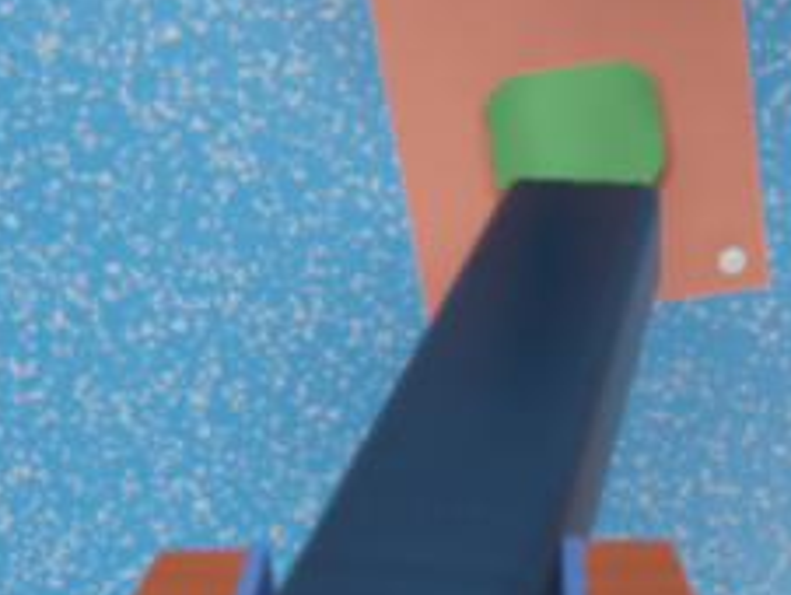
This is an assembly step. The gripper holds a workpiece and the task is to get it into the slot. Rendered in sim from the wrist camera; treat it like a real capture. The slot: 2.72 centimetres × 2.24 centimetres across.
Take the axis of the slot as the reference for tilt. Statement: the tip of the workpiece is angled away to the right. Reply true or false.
true

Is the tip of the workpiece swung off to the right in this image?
Yes.

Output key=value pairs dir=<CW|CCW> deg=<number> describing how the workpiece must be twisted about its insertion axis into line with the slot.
dir=CCW deg=6.8

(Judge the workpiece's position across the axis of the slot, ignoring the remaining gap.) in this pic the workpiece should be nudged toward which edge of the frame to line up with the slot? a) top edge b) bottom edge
a

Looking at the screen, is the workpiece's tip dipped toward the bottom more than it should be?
No

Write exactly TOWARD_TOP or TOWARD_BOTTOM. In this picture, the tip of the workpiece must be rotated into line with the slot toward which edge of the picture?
TOWARD_BOTTOM
